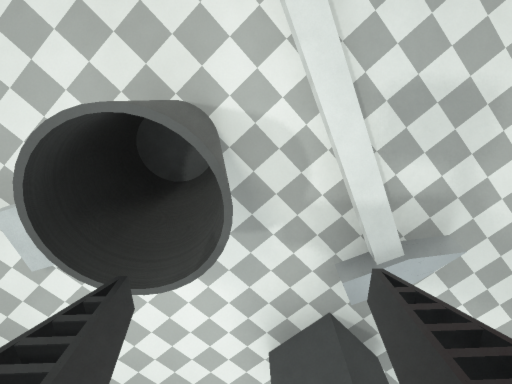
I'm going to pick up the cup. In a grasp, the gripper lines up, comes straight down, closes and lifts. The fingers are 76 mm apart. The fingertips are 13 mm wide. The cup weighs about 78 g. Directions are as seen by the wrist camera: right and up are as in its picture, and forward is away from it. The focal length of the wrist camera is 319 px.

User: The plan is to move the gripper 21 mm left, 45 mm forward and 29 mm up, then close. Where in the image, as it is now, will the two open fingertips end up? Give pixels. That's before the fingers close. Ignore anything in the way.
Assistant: (124, 198) and (289, 194)

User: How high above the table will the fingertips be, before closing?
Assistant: 79 mm

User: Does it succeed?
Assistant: Yes.

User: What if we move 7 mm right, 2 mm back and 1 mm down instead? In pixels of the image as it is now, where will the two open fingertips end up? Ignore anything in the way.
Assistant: (152, 299) and (394, 291)

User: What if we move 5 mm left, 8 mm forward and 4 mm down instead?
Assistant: (127, 298) and (348, 291)

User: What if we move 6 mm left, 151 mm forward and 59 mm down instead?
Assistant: (197, 306) and (293, 303)

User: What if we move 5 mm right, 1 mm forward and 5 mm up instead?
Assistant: (149, 275) and (384, 268)

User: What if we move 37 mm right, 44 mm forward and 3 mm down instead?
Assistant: (250, 269) and (415, 264)

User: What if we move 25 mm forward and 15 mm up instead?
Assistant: (156, 233) and (347, 228)
